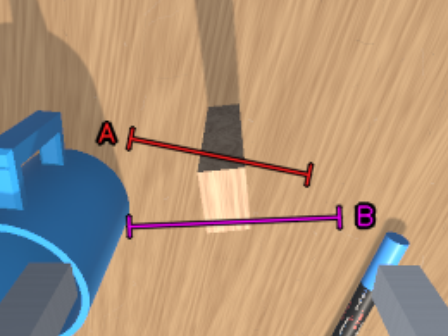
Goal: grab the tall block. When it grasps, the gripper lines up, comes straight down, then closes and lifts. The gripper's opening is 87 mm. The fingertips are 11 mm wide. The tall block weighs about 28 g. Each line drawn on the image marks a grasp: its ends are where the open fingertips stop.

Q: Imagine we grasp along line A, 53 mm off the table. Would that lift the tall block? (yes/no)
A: yes
